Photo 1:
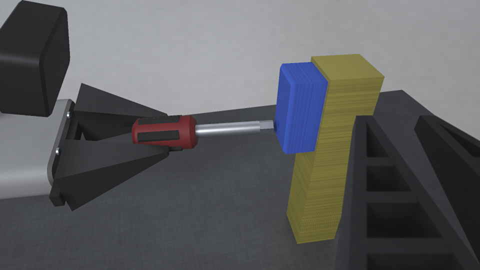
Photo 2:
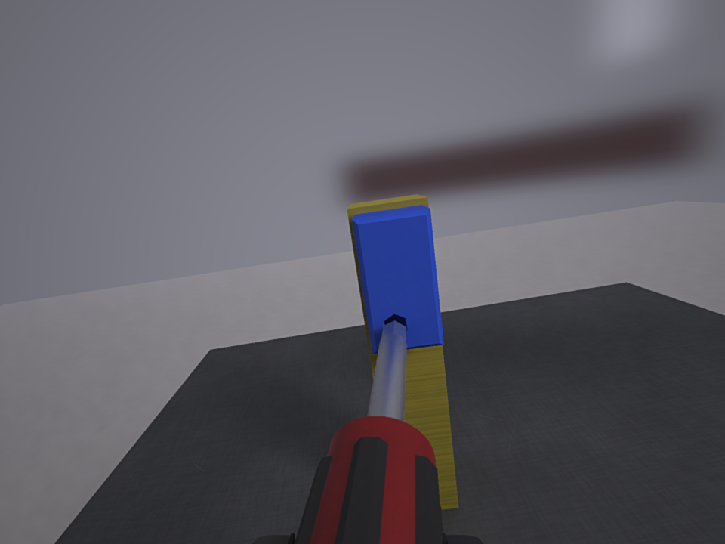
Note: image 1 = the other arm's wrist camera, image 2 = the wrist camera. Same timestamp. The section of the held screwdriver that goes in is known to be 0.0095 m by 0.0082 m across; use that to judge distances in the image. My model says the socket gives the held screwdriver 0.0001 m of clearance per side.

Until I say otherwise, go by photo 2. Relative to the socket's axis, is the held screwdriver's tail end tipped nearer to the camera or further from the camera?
Further
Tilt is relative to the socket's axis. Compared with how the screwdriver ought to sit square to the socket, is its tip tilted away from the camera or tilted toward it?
Toward it
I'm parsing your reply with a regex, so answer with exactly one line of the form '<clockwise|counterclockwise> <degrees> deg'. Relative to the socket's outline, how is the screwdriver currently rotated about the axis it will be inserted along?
clockwise 8.1 deg
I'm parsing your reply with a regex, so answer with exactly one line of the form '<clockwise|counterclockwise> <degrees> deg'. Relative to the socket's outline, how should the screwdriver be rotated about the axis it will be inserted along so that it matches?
counterclockwise 8.1 deg
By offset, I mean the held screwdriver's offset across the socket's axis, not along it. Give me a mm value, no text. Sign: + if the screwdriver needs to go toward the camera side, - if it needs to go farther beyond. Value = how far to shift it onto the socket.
0.9
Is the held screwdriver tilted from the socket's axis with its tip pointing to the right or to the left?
Right
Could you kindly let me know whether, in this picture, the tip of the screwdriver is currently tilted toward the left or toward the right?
The tip is tilted toward the right.
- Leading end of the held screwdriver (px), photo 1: (273, 126)
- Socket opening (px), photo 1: (278, 125)
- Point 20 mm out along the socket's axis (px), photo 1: (249, 128)
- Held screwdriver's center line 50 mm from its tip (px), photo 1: (202, 131)
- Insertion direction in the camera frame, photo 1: [0.99, -0.09, 0.15]
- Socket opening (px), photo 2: (395, 325)
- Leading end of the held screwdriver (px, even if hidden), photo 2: (394, 331)
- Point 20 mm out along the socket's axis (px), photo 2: (400, 349)
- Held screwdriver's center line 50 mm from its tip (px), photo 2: (384, 433)
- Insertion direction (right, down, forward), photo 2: [0.00, -0.24, 0.97]
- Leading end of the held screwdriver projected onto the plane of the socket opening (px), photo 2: (394, 328)
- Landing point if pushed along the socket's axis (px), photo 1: (277, 126)
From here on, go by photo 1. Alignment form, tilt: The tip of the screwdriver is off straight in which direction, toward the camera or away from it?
The tip is off straight by 8.7° toward the camera.
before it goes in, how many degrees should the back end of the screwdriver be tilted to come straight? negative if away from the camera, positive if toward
+8.7°
